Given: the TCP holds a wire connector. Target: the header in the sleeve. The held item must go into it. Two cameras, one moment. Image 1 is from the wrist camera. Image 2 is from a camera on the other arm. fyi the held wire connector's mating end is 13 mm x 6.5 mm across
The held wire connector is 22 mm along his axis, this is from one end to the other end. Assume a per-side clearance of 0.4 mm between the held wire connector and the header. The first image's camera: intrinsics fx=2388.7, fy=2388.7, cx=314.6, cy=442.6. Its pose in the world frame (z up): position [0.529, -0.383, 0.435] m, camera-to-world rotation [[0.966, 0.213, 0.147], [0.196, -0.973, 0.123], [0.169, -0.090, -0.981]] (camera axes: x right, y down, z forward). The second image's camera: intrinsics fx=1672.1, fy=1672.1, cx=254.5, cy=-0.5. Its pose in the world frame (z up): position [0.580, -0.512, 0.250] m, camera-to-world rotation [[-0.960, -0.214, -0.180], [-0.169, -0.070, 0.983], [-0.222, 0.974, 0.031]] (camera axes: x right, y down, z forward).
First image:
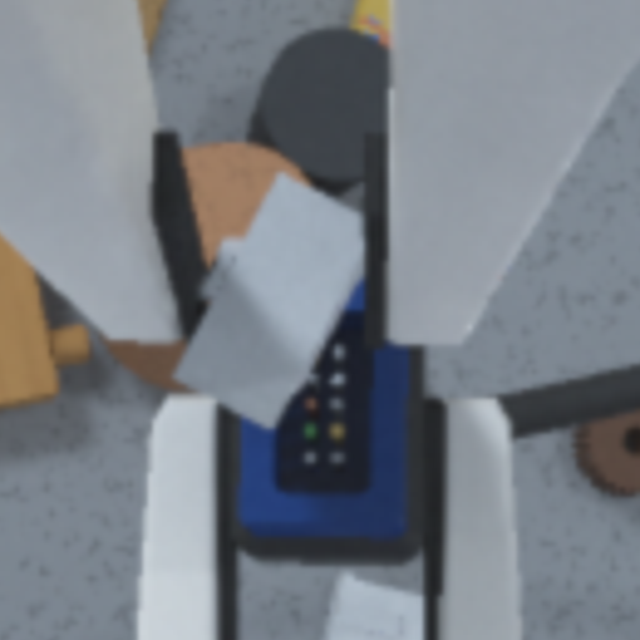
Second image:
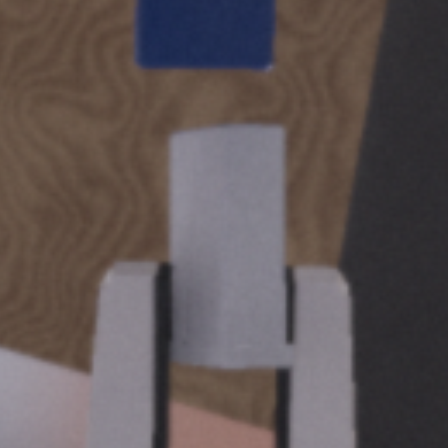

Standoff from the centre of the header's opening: 7.2 mm
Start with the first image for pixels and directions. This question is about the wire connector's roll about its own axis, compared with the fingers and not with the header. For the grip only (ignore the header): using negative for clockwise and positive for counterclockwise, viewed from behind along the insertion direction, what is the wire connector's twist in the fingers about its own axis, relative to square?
-27°
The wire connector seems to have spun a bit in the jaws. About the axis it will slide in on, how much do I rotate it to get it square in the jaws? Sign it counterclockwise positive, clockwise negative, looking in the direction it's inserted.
27°
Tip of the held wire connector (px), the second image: (225, 129)
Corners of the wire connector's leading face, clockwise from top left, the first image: (302, 190), (382, 233), (298, 393), (219, 351)
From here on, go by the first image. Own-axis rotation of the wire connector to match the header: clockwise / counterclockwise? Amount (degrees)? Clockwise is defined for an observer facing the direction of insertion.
Counterclockwise, 27°
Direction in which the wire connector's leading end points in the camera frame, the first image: [0.06, -0.09, 0.99]
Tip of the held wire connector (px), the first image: (300, 292)
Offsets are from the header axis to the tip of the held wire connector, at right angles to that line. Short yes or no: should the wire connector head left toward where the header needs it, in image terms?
No
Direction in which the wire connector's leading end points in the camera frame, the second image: [-0.01, -0.99, 0.15]
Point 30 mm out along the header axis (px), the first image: (306, 342)
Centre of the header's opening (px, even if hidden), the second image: (208, 61)
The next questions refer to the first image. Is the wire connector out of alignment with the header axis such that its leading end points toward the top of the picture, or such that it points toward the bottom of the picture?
Up
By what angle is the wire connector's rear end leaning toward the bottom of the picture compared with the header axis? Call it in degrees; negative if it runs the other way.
11
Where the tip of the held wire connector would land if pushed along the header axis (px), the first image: (304, 308)
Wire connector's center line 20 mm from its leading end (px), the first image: (278, 300)
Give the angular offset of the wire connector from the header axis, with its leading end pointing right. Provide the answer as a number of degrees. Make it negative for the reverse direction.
1
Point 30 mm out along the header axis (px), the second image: (204, 378)
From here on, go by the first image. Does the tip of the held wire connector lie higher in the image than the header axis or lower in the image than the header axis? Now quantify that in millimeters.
Higher, 7.0 mm
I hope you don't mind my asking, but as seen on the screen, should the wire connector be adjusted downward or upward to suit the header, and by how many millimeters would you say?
Downward, 7.0 mm
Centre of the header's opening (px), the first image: (323, 402)
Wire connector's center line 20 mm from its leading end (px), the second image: (226, 337)
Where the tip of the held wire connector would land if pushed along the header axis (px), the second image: (226, 55)
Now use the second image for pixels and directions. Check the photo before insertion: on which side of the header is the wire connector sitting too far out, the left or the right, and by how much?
The right, 1.7 mm
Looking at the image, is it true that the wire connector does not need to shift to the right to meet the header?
Yes
